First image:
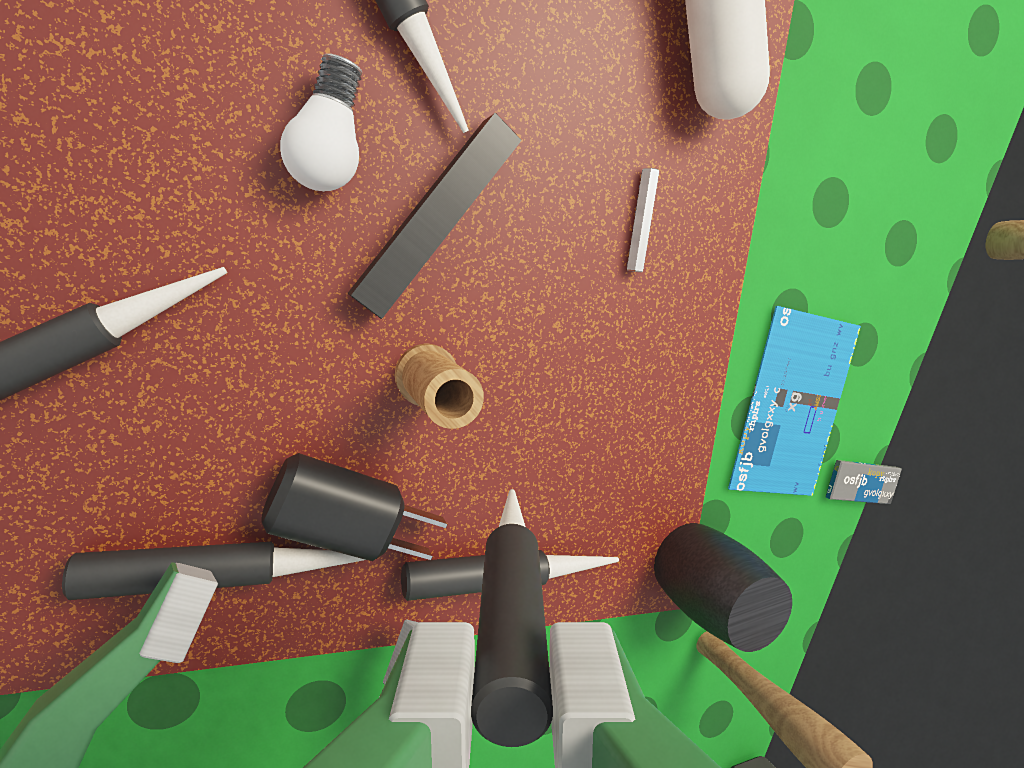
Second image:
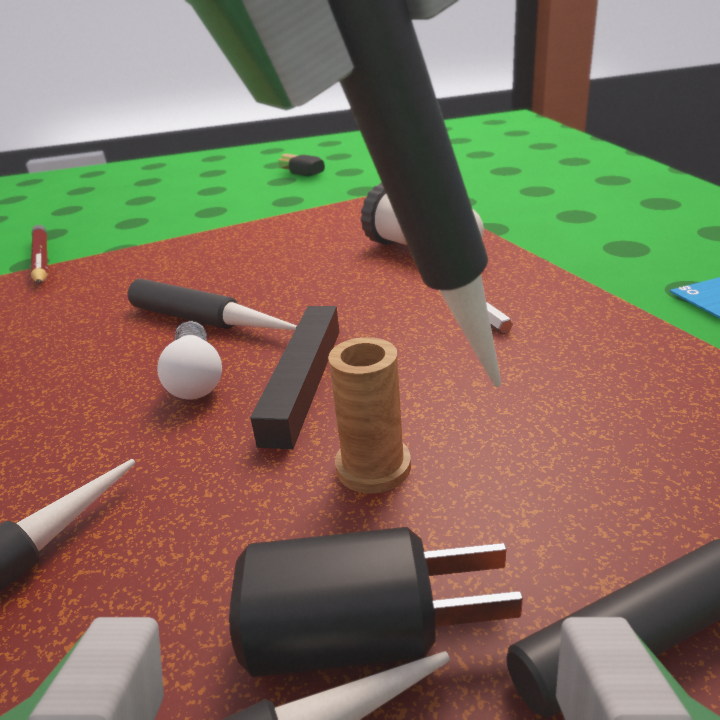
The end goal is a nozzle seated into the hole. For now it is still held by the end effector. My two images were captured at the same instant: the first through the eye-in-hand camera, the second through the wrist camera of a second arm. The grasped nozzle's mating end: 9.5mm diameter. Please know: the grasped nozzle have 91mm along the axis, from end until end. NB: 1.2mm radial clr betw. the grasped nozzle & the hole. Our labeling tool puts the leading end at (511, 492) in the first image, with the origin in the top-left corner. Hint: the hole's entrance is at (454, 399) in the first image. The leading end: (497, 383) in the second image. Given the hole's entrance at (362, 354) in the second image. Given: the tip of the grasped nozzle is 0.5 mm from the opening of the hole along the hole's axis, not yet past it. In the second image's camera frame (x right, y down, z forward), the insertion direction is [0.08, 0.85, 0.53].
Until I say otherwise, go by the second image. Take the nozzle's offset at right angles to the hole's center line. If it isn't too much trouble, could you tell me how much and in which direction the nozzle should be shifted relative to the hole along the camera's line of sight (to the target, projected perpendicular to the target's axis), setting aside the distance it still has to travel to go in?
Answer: 15.9 mm away from the camera

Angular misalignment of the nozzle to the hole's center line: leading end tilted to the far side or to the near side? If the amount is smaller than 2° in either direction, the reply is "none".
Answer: Far side

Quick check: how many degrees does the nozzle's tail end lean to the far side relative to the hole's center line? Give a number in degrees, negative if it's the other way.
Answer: -12

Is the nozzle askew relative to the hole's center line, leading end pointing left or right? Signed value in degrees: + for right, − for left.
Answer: 17

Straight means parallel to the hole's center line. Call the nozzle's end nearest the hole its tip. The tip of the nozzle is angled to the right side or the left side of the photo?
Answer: It is angled to the right side.

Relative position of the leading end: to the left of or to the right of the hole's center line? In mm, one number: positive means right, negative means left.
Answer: 32.8
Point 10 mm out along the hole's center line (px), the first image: (463, 407)
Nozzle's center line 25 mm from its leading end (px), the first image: (511, 529)
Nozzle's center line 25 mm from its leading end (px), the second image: (468, 305)
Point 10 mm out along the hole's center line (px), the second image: (359, 320)
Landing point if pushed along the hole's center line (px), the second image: (497, 385)
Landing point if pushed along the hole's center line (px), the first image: (511, 491)
